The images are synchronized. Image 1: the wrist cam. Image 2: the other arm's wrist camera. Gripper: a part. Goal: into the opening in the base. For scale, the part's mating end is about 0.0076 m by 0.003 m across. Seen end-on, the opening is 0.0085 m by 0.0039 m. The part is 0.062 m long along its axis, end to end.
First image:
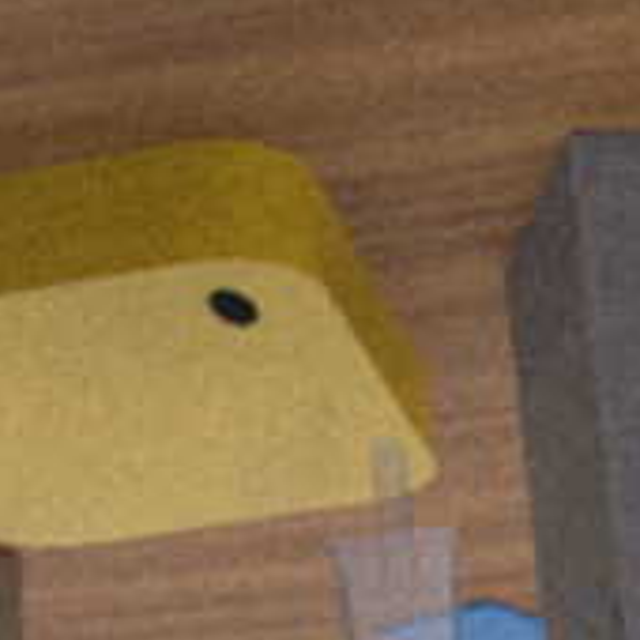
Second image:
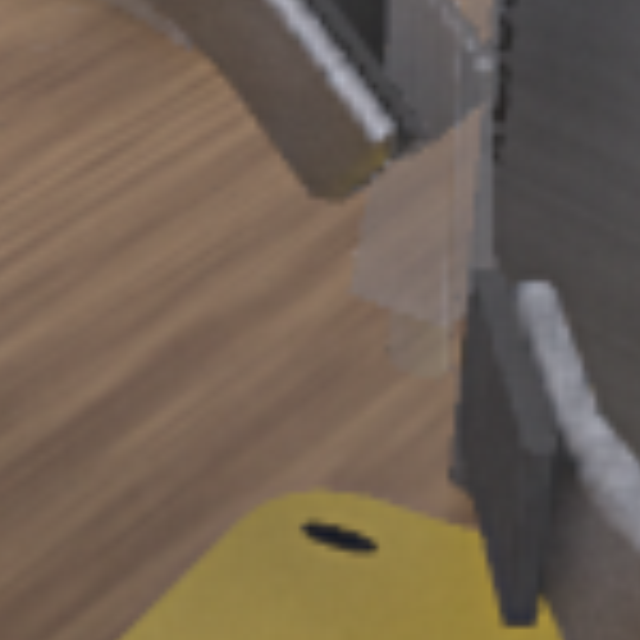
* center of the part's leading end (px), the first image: (388, 450)
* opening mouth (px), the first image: (233, 308)
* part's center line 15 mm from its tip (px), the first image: (403, 622)
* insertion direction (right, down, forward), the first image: [-0.09, -0.97, 0.25]
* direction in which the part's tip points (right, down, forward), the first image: [-0.09, -0.97, 0.25]
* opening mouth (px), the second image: (339, 538)
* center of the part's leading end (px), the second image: (416, 368)
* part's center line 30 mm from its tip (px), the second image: (437, 97)
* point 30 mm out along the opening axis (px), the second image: (357, 276)
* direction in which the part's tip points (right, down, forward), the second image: [-0.01, 0.89, 0.46]
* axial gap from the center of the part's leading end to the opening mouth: 14 mm
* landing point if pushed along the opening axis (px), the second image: (405, 487)
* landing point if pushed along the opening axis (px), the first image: (373, 292)
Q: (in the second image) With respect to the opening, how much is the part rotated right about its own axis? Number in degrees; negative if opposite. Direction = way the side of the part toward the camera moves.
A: -7.0
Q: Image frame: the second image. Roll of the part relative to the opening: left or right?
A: left
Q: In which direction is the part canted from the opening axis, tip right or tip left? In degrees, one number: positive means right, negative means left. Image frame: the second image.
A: 0.0
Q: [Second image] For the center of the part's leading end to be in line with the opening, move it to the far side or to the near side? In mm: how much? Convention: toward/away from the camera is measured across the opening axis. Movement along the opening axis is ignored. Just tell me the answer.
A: near side, 10 mm
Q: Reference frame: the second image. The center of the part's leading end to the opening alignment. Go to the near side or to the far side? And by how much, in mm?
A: near side, 10 mm
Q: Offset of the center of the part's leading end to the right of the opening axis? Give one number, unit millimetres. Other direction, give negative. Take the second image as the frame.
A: 6
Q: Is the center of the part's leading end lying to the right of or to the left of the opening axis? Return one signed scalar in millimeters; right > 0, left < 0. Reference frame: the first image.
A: 12
